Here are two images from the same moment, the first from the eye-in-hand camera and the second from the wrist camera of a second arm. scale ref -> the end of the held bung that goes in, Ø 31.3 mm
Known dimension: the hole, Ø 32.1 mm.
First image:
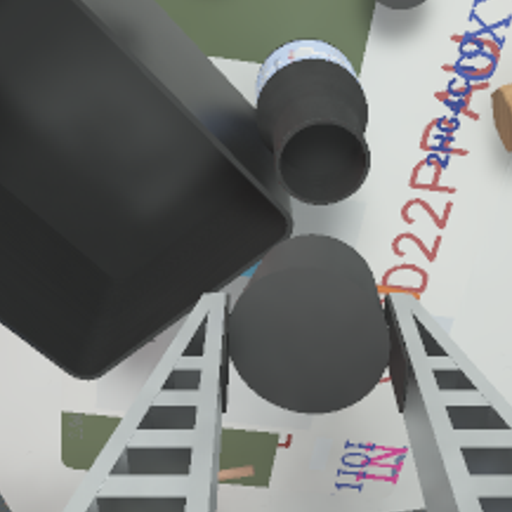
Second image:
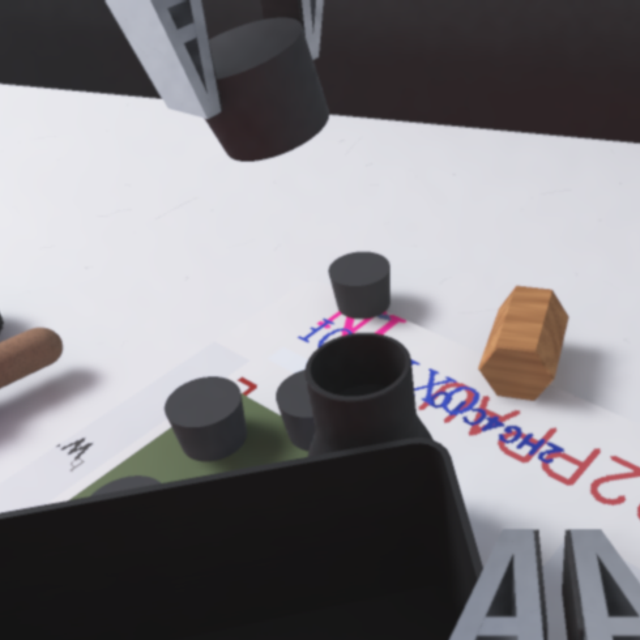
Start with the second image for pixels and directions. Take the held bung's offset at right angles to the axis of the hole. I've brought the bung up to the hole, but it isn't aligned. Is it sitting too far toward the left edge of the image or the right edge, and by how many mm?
The left edge, 12.1 mm
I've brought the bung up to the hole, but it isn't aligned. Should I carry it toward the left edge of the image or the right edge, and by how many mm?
The right edge, 12.1 mm
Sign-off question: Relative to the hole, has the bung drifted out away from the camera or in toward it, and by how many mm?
In toward the camera, 3.5 mm
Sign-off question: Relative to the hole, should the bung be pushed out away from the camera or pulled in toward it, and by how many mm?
Out away from the camera, 3.5 mm
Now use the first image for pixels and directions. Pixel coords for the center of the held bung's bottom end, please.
(314, 291)
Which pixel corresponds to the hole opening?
(322, 163)
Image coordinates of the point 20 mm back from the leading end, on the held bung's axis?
(307, 334)
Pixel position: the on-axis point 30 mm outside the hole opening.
(331, 202)
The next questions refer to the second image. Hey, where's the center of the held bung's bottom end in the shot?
(277, 131)
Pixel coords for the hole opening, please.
(358, 364)
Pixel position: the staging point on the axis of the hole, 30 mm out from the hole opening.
(347, 291)
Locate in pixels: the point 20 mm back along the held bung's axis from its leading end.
(244, 60)
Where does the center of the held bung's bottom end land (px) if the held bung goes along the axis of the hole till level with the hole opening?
(323, 376)
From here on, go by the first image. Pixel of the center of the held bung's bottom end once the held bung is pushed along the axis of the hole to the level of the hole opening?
(294, 146)
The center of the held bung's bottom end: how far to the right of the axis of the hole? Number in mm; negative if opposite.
-9.0
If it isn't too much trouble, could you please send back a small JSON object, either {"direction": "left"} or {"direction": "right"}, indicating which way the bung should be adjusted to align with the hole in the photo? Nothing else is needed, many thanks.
{"direction": "right"}
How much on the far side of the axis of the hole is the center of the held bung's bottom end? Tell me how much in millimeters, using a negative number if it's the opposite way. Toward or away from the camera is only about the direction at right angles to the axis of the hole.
-8.8
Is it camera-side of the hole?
Yes.
